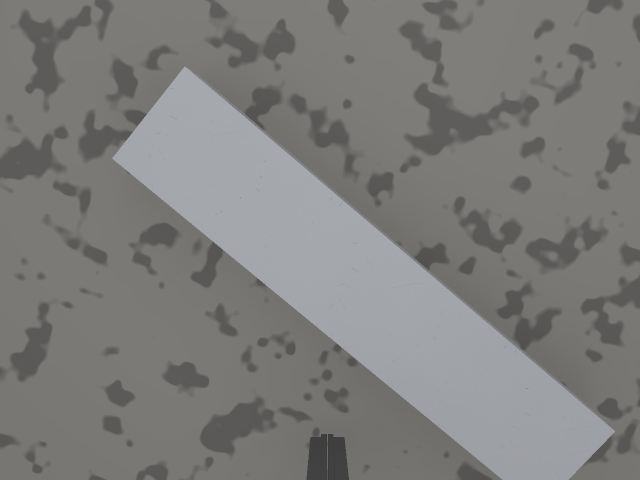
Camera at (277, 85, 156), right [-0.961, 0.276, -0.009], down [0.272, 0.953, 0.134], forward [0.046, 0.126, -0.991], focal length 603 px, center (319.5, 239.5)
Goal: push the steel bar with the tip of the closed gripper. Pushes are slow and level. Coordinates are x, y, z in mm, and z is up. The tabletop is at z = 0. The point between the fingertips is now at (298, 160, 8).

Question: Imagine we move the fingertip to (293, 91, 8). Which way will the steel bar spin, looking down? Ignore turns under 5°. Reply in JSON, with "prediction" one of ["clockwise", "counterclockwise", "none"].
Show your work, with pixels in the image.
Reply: The push goes from (327, 456) to (269, 199).
In the image, it goes mostly up.
The center of mass is at (368, 291).
The push's line passes left of the center of mass.
Pushing up, left of the center of mass, turns it clockwise.
Answer: {"prediction": "clockwise"}
